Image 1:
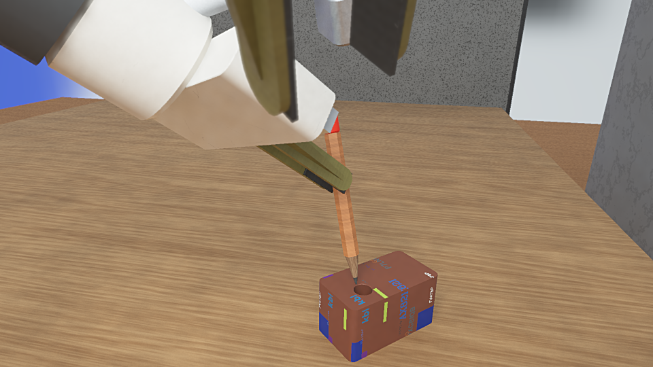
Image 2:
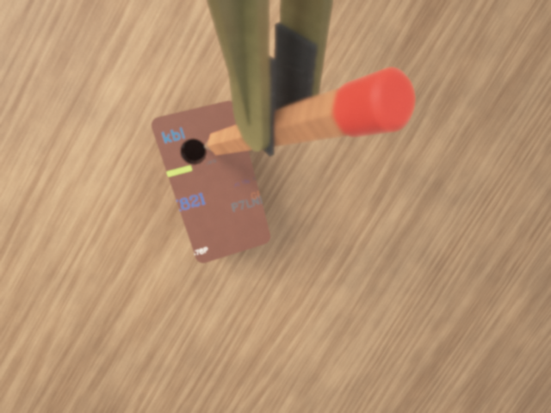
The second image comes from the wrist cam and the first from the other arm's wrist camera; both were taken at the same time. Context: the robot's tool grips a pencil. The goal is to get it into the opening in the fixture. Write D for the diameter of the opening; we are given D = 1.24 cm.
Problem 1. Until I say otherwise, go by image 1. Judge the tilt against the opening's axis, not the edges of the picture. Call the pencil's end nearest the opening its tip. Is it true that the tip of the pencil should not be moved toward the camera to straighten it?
Yes
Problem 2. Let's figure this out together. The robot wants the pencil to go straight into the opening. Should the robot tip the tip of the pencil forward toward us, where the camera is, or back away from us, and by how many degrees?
Back away from us, 11.7 degrees.
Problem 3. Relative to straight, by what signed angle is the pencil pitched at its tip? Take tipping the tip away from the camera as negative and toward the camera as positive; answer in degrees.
+11.7°
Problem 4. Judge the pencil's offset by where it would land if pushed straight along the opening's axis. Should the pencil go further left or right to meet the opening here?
right
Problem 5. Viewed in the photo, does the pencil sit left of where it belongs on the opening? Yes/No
Yes
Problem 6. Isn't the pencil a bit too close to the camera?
No
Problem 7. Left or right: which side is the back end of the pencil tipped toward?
Left
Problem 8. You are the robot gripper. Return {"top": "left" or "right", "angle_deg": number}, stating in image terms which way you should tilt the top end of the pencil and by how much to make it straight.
{"top": "right", "angle_deg": 11.1}
